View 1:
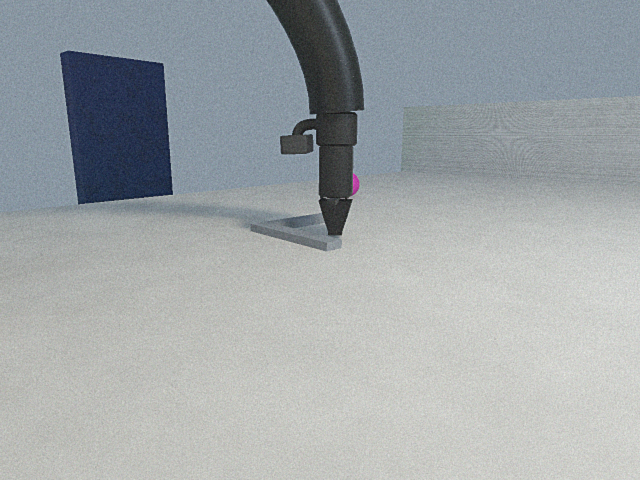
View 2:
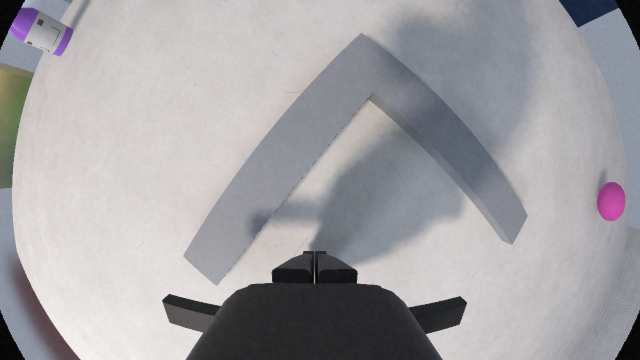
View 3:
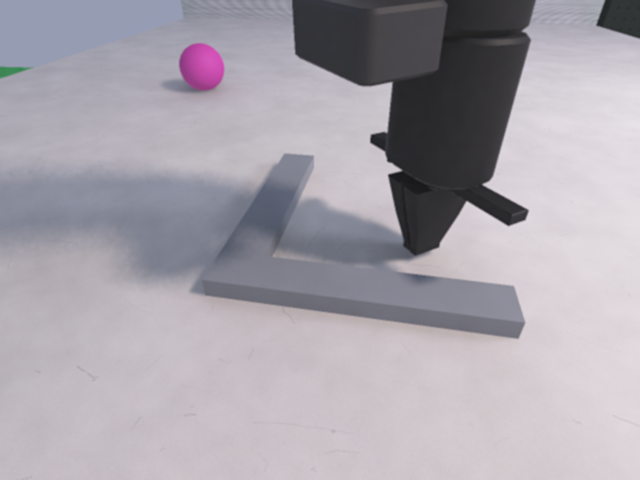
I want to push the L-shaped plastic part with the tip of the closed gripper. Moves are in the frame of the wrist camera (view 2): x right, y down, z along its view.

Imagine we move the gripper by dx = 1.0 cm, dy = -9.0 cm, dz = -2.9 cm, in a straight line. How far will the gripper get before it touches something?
All the way

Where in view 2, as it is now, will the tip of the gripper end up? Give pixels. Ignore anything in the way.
[338, 66]

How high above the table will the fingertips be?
2.9 cm

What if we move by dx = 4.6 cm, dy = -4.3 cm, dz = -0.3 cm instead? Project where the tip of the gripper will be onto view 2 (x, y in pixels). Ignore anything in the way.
[404, 184]

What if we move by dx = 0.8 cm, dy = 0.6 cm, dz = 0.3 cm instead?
[330, 274]
